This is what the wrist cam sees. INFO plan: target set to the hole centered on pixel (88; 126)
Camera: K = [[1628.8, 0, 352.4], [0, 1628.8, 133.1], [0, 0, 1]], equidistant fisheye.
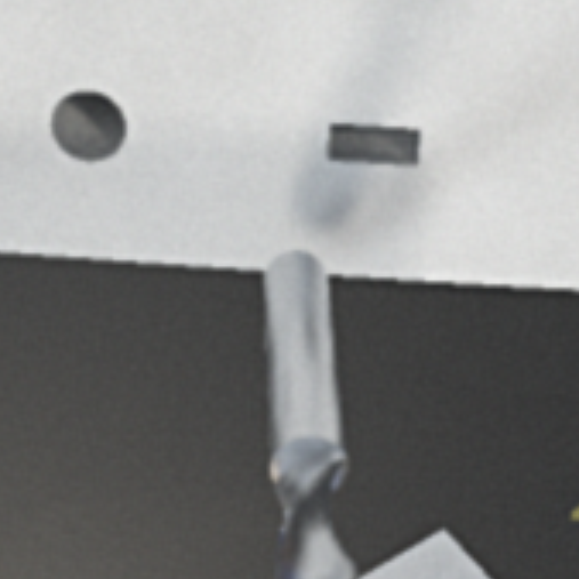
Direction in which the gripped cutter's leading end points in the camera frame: [-0.06, -0.39, 0.92]
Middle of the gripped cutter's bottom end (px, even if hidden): (295,275)

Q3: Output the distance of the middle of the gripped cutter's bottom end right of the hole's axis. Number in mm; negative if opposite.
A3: 30.2
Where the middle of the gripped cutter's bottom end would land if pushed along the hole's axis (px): (297,259)
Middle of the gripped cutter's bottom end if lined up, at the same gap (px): (82,140)
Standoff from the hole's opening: 4.5 mm

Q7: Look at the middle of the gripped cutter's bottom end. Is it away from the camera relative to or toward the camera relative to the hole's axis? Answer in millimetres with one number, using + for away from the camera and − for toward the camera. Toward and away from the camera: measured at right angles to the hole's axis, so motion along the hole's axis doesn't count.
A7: 11.2

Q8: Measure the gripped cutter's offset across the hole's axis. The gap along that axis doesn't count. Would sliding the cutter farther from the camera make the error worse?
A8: Yes
